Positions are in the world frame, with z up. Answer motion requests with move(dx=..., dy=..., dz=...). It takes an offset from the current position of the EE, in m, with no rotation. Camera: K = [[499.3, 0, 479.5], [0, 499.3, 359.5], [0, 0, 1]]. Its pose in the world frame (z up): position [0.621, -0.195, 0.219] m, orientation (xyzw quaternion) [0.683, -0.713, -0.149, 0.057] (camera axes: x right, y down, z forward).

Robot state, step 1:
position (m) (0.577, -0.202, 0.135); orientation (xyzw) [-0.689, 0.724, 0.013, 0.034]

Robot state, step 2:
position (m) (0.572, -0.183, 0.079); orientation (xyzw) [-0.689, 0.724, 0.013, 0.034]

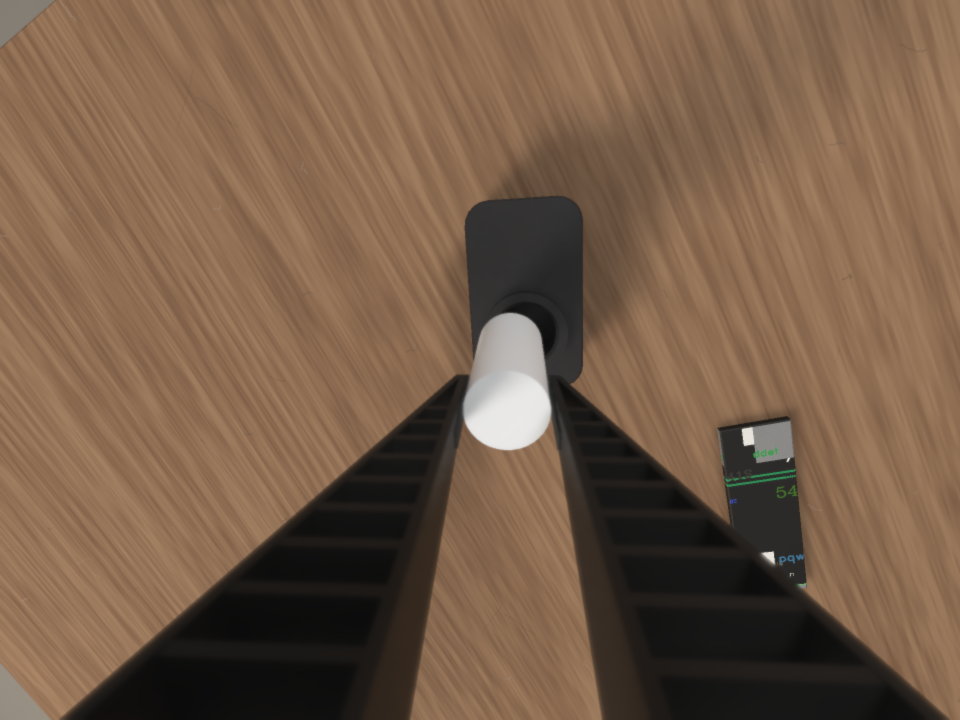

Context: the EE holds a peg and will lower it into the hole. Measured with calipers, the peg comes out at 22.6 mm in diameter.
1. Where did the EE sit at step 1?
(0.577, -0.202, 0.135)

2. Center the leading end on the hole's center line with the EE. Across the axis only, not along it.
move(dx=0.000, dy=-0.005, dz=0.000)
